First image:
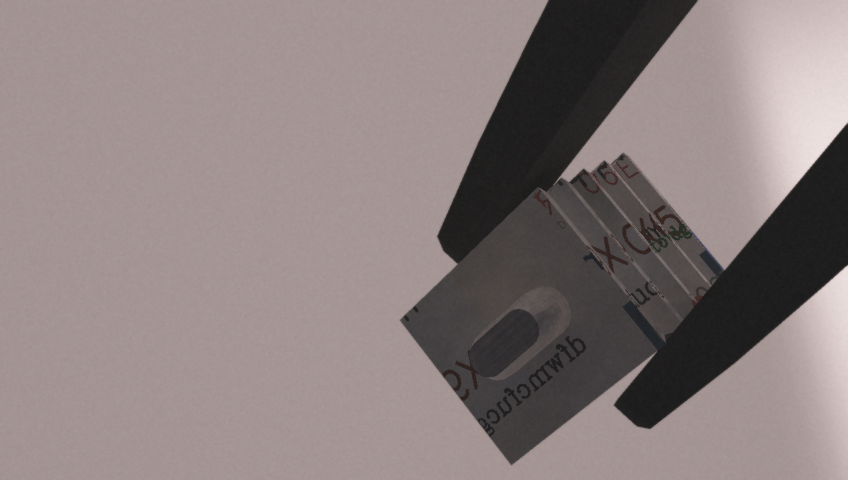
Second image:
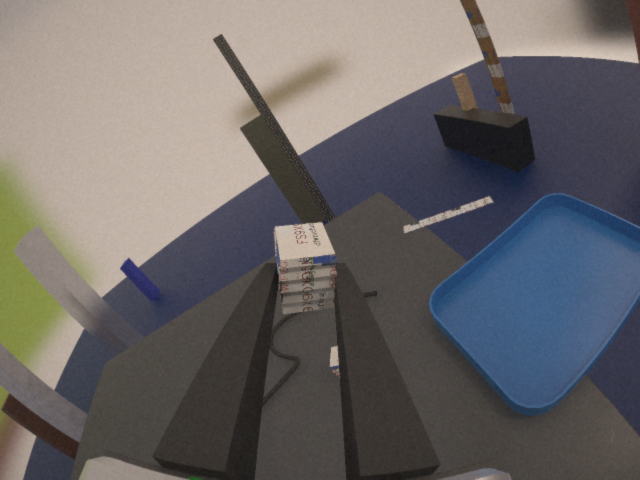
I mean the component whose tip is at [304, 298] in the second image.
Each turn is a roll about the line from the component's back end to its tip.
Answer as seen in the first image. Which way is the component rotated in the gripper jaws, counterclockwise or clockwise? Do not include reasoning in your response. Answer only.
clockwise

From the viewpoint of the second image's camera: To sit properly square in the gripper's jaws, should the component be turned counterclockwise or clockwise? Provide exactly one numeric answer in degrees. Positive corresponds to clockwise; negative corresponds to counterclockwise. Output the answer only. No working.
10.7

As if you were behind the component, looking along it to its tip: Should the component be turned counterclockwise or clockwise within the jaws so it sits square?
clockwise

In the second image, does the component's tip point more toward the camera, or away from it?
away
